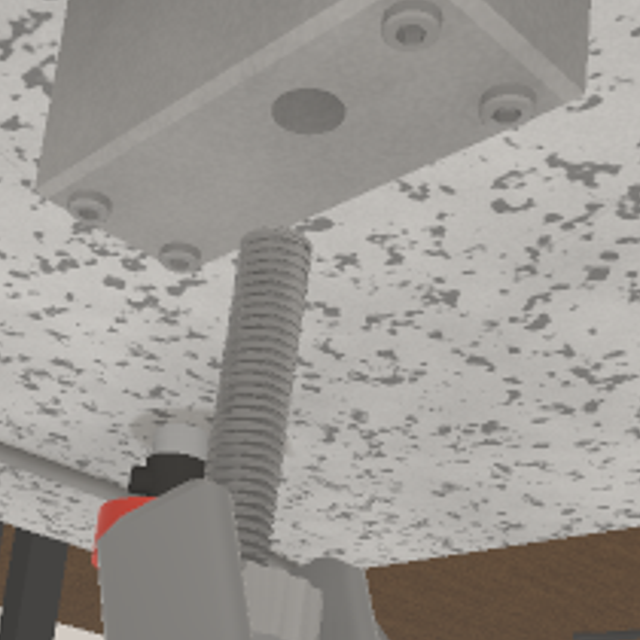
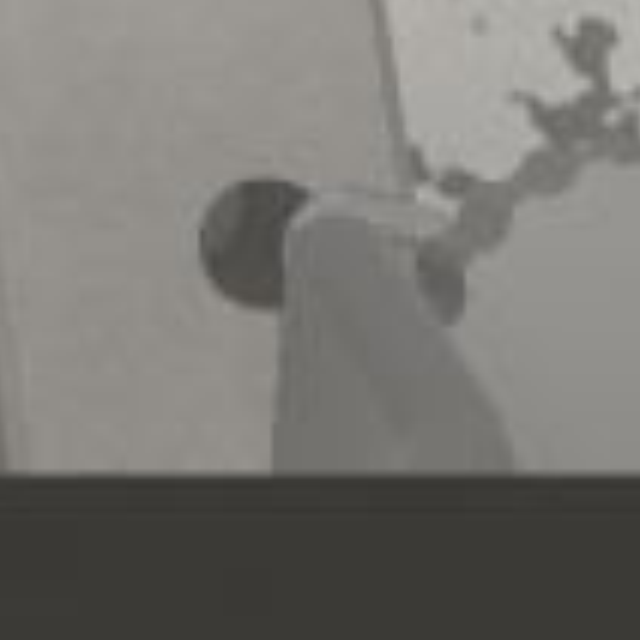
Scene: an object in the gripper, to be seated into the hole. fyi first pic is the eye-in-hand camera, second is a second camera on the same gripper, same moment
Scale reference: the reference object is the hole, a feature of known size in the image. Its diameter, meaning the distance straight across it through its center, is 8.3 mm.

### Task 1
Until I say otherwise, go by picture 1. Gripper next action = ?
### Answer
Tilt the object's back end 2 degrees to the far side, pivoting on its tip. Shift the object 0.17 cm right. Then slide it straight in.
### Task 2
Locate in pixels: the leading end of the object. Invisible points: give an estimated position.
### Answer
(276, 244)
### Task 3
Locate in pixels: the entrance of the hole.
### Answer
(308, 112)
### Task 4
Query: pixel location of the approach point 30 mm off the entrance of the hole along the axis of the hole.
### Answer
(278, 360)
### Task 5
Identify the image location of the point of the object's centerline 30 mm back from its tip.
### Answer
(238, 503)
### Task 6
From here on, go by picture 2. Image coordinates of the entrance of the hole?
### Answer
(266, 244)
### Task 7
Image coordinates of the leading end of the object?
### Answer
(350, 253)
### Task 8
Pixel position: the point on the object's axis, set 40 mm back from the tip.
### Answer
(626, 366)
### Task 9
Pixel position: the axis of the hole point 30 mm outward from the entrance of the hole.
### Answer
(393, 308)
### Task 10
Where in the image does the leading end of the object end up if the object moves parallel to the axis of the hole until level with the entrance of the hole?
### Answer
(284, 223)
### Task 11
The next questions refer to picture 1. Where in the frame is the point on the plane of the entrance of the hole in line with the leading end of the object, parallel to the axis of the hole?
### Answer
(293, 110)
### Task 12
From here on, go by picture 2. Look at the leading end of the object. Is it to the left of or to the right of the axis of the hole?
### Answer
Right
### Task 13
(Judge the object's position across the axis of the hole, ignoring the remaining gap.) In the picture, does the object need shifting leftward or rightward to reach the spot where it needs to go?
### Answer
It needs shifting leftward.
